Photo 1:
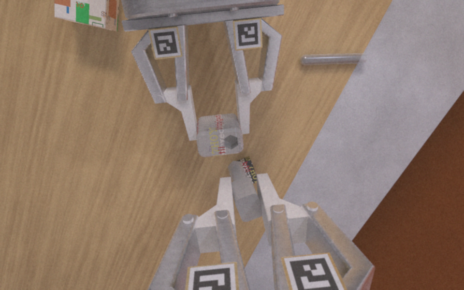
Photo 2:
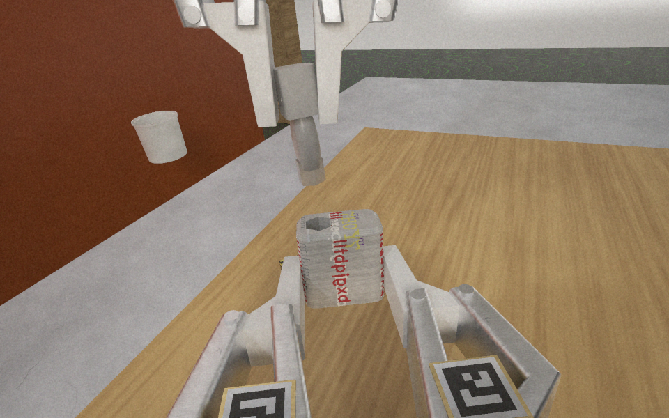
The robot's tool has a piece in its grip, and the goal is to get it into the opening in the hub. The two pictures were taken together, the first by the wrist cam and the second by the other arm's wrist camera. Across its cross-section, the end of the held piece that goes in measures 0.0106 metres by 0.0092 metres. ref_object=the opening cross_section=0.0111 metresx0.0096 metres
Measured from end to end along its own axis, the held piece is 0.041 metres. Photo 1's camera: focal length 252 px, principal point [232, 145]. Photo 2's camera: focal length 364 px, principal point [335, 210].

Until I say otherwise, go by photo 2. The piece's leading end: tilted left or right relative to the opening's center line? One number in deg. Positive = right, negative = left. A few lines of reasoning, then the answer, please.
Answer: Leading end at [312, 181]
30 mm back along its center line: [298, 101]
If it were straight, that would be at [304, 100]
The difference has a component of 6.0 px left
At about 2.9 px/mm, that's 6.0 / 2.9 = 2.1 mm
Its rear end leans asin(2.1 / 30) = 4° that way, so its leading end points right
Answer: 4
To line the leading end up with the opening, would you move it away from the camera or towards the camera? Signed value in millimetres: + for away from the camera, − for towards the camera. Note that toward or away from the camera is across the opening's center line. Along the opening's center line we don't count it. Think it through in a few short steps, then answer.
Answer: Photo 2: leading end at [312, 181], opening at [318, 223]
Photo 1: leading end at [235, 167], opening at [230, 142]
Let g be the gap along the axis, d the offset away from photo 2's camera, and s the offset to the right in photo 2
s ≈ -0.6 mm
In photo 2 it looks 16.3 mm out along the axis: 0.88 g + 0.47 d = 16.3
In photo 1 it looks 16.5 mm out along the axis: 0.44 g + 0.89 d - 0.08 s = 16.5
Solving: g = 11.8 mm, d = 12.7 mm
Answer: -12.7
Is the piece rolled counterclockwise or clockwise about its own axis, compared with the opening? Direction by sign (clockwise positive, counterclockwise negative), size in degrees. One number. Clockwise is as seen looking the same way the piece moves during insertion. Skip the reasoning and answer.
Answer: -14
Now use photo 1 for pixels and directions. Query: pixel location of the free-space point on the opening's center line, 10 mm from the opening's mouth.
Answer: [232, 148]
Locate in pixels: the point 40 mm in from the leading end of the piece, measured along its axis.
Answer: [249, 206]
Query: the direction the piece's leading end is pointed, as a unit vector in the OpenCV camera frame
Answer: [-0.17, -0.43, 0.89]
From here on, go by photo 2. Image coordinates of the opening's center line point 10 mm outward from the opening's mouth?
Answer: [316, 198]
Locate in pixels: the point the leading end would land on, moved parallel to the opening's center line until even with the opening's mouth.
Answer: [315, 208]
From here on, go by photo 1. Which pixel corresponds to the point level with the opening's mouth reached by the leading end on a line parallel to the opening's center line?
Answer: [233, 158]
